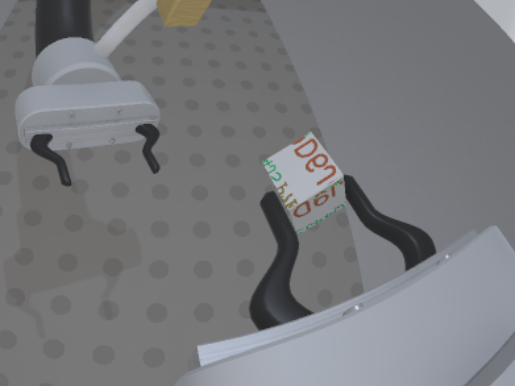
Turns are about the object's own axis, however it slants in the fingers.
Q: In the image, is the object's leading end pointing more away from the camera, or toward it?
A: Away
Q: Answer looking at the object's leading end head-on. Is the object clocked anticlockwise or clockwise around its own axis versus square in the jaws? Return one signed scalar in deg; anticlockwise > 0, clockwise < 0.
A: -31
